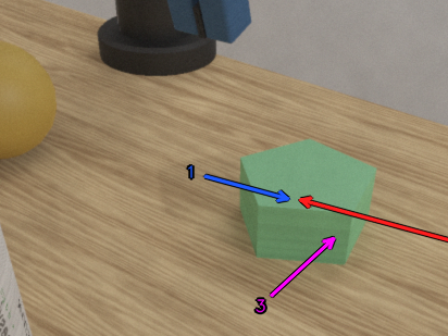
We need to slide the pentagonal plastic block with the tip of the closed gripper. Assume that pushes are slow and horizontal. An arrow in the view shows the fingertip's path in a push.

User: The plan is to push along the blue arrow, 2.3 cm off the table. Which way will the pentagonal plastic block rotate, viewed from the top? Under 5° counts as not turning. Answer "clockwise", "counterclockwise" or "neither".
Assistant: counterclockwise
